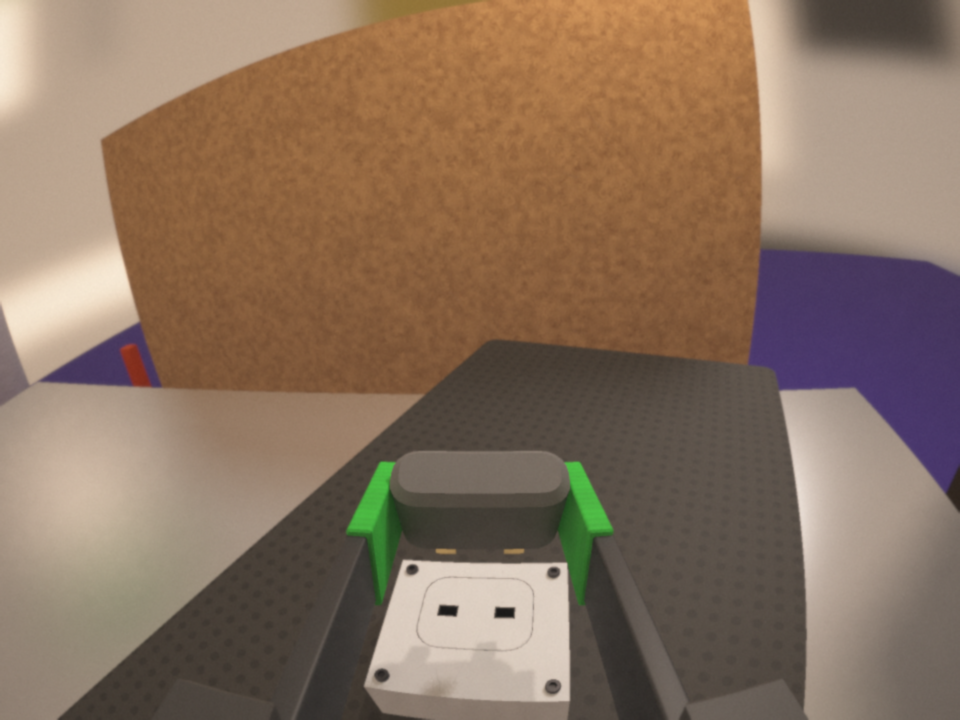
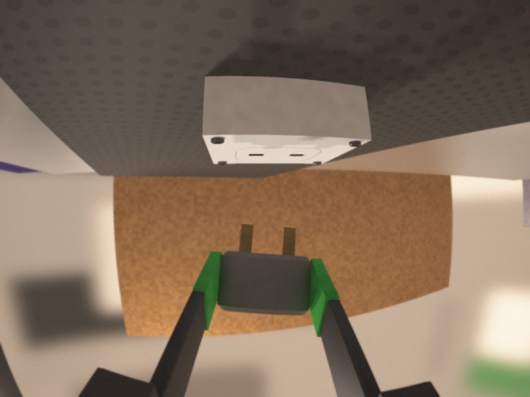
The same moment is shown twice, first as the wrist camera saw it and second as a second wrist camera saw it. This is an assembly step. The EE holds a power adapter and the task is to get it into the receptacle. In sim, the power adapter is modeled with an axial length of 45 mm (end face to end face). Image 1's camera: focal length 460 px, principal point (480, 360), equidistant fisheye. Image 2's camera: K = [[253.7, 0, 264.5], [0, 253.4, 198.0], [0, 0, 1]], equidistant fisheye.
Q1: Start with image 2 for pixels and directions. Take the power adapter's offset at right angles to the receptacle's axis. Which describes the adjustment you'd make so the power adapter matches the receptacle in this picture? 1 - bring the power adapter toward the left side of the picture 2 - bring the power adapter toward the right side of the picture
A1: 2
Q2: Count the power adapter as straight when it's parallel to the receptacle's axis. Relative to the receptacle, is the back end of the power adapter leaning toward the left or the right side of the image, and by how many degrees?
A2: Toward the left side, 5 degrees
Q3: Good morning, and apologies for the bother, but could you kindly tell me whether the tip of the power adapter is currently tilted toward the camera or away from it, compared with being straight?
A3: Away
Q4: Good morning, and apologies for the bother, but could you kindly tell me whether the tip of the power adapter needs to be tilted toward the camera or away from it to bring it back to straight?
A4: Toward
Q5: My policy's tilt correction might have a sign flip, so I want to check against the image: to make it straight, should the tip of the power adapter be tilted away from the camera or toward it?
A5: The tip should be tilted toward the camera.
